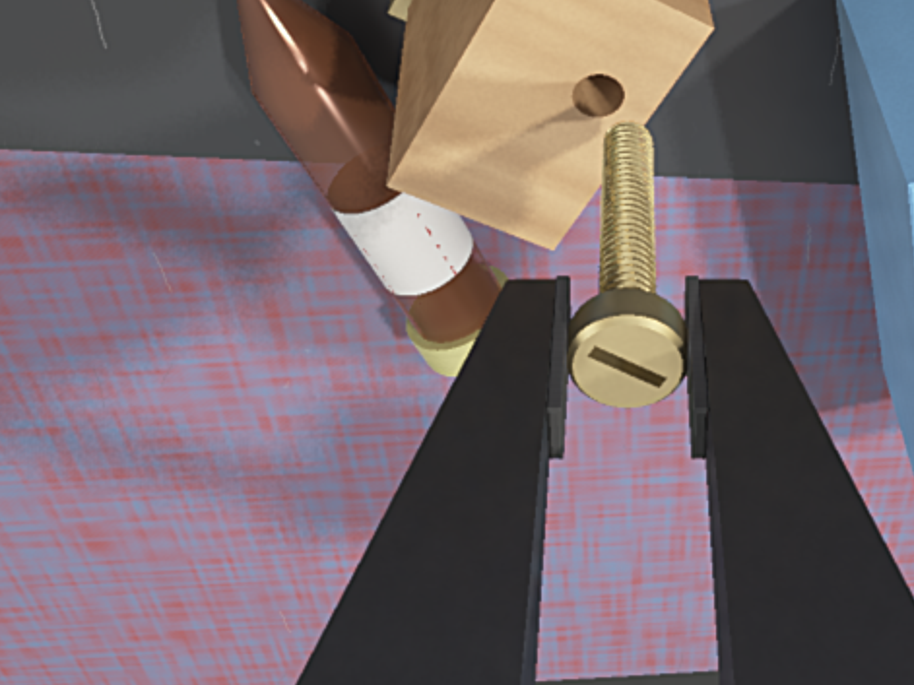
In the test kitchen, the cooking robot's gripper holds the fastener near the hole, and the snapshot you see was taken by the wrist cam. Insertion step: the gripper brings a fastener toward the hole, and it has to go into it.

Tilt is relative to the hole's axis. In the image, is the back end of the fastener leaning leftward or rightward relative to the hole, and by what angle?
Leftward, 3°
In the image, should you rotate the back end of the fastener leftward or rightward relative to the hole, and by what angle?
Rightward, 3°
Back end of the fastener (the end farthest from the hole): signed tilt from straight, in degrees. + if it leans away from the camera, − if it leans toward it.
-7°
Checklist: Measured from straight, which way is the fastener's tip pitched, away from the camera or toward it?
The tip is pitched 7° away from the camera.
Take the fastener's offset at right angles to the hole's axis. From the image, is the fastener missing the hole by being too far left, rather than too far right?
No
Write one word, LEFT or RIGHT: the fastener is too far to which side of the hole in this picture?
RIGHT
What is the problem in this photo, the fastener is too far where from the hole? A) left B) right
B
